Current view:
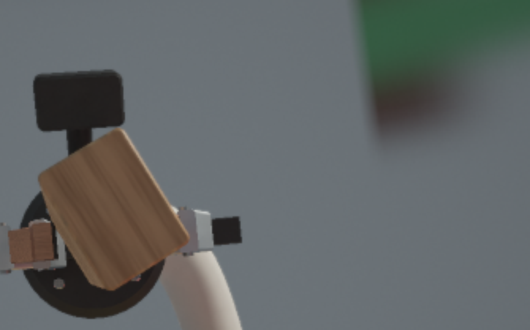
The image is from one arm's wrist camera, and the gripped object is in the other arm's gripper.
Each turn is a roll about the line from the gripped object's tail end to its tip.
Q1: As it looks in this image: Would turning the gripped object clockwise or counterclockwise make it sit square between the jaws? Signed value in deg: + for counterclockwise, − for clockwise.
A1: -26

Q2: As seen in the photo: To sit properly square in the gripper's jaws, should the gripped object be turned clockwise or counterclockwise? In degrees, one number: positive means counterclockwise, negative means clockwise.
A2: -26

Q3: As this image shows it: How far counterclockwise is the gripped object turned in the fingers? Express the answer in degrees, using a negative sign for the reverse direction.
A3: +26
